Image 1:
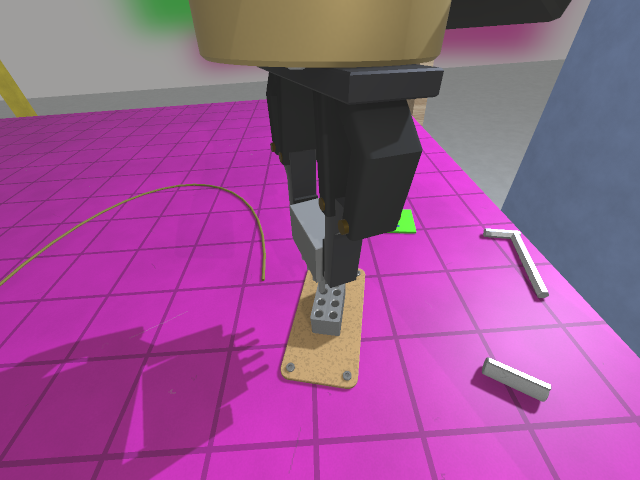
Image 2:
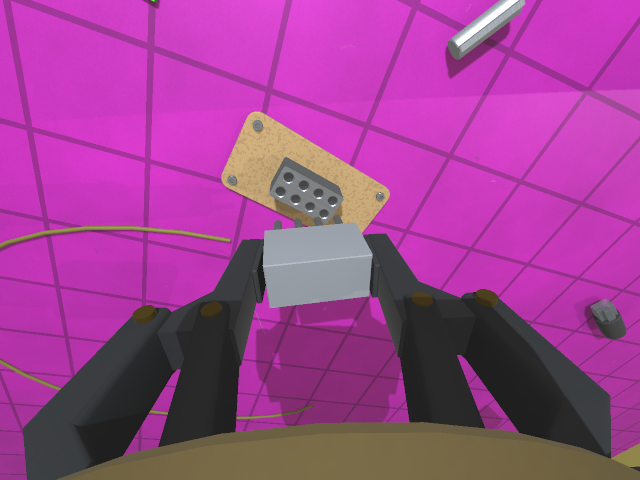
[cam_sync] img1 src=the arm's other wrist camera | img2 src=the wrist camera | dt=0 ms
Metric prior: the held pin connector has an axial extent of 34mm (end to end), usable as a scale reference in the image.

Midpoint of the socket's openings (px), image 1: (329, 297)
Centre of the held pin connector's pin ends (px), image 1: (319, 271)
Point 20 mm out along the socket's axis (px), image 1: (327, 273)
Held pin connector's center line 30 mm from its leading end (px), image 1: (319, 228)
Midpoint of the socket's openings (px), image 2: (307, 196)
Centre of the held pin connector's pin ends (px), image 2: (308, 229)
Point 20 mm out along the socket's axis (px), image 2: (309, 216)
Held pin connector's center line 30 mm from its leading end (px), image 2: (317, 273)
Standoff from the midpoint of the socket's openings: 23.2 mm
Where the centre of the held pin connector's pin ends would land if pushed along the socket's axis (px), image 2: (305, 204)
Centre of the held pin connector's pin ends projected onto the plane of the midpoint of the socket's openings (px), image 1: (321, 298)

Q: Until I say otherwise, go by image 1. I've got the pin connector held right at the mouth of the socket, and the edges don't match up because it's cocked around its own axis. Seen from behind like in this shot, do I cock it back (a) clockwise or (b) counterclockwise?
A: a

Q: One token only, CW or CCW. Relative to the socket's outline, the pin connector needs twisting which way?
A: CW

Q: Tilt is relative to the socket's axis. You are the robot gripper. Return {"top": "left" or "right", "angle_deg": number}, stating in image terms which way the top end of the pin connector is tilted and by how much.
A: {"top": "right", "angle_deg": 3}

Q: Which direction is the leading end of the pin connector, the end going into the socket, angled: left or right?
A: left

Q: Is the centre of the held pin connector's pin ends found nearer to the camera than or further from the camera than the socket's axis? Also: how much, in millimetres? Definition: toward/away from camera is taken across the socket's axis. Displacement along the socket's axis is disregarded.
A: Nearer, 0.8 mm

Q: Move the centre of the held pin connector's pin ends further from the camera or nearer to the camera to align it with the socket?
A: Further

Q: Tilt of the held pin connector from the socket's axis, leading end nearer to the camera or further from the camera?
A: Further

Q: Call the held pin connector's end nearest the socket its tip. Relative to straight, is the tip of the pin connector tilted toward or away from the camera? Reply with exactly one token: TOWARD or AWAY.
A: AWAY

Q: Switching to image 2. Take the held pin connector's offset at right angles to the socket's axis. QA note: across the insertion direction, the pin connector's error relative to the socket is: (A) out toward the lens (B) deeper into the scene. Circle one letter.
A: B

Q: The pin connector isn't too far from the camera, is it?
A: Yes, it is.

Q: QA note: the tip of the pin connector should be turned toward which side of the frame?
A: Right
